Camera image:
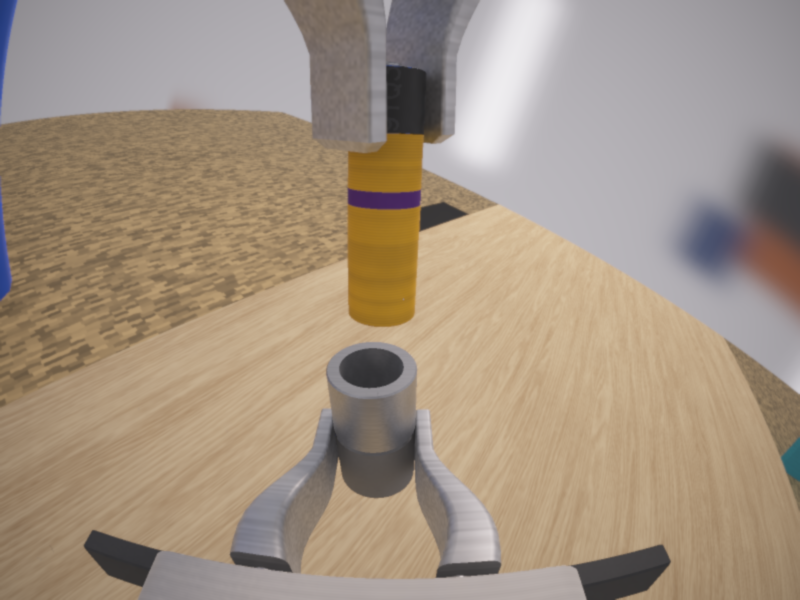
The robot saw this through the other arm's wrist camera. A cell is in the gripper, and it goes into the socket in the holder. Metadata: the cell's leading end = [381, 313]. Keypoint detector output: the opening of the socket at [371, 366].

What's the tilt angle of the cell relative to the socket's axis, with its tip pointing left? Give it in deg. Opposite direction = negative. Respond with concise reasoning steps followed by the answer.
Tip at [381, 313]
50 mm back along its center line: [388, 70]
If it were straight, that would be at [376, 67]
The difference has a component of 12.1 px right
At about 5.51 px/mm, that's 12.1 / 5.51 = 2.2 mm
Its back end leans asin(2.2 / 50) = 3° that way, so its tip points left
Answer: 3
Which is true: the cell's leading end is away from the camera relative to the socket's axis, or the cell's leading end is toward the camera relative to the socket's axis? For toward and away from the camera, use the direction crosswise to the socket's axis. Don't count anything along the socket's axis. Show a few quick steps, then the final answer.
Tip at [381, 313], socket at [371, 366]
Gap along the axis ≈ 18.0 mm
Pushed straight in, it lands at [383, 377]
Its miss has a component of 11.3 px toward the camera
Scale that way ≈ 2.56 px/mm
Offset = 11.3 / 2.56 = 4.4 mm
Answer: Toward
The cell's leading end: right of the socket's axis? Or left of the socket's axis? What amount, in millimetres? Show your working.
Tip at [381, 313], socket at [371, 366]
Gap along the axis ≈ 18.0 mm
Pushed straight in, it lands at [383, 377]
Its miss has a component of 11.7 px right
Scale that way ≈ 4.09 px/mm
Offset = 11.7 / 4.09 = 2.9 mm
Answer: 2.9 mm right
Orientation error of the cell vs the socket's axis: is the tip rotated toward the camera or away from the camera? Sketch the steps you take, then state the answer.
If it were straight, the cell would be seen about 59° from end-on
It's seen about 65° from end-on
Its back end leans 65 - 59 = 6° away from the camera, so its tip points toward the camera
Answer: Toward
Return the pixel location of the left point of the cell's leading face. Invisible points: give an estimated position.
[348, 313]
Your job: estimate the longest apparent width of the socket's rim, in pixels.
65
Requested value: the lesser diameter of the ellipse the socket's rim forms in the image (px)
40
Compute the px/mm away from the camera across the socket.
2.5
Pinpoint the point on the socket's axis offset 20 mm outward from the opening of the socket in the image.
[367, 295]
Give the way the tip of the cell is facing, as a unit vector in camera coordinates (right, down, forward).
[-0.04, 0.92, 0.40]
